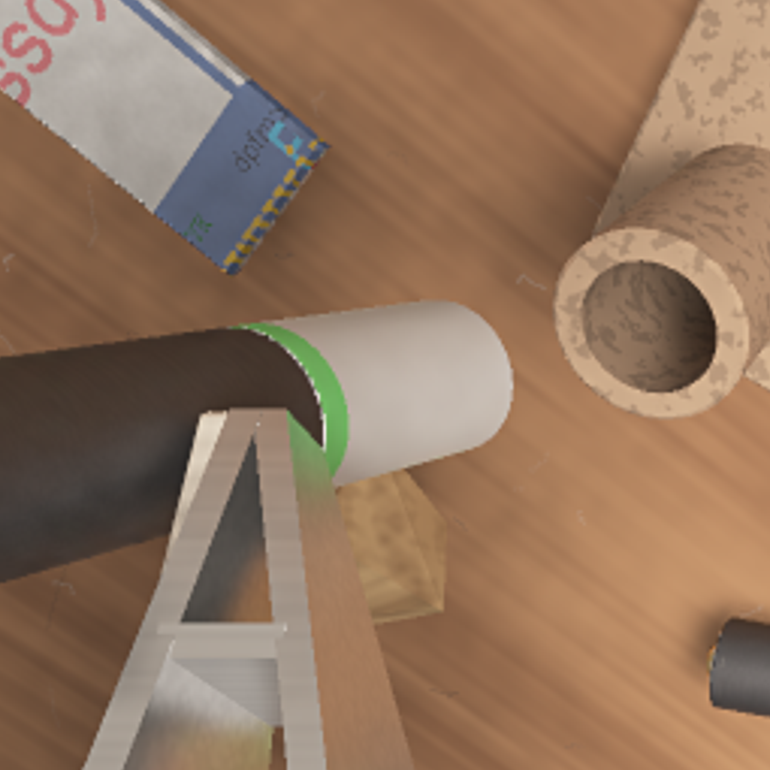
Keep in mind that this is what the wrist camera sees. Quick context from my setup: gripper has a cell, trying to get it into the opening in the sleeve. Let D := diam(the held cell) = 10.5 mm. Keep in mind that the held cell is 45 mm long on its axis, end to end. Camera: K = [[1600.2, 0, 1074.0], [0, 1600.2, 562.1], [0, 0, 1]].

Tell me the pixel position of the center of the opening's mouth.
[649, 328]
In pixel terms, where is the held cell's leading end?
[448, 375]
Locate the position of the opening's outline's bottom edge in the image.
[657, 393]
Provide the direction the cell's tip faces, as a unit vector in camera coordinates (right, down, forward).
[0.24, -0.24, 0.94]
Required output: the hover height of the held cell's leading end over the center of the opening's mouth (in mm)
24
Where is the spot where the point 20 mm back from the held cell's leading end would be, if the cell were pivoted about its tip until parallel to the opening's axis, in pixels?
[298, 498]
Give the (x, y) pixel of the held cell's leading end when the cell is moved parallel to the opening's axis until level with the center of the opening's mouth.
[573, 273]
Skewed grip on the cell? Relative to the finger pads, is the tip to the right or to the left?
Right
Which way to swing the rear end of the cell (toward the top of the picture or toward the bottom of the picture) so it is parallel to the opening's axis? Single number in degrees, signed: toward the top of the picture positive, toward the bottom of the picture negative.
-13
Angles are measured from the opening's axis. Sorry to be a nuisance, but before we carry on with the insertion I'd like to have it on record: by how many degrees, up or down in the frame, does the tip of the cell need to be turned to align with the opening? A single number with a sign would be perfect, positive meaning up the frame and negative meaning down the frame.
+13°
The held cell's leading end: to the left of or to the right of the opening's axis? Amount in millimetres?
6 mm left
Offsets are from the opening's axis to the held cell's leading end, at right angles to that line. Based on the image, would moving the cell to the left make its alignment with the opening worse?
Yes
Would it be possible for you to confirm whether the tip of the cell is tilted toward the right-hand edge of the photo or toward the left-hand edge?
It is tilted toward the right-hand edge.
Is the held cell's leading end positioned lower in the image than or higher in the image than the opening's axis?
Higher
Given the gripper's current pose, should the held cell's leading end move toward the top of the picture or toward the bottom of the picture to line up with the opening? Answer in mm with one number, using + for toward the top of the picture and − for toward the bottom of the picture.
-5
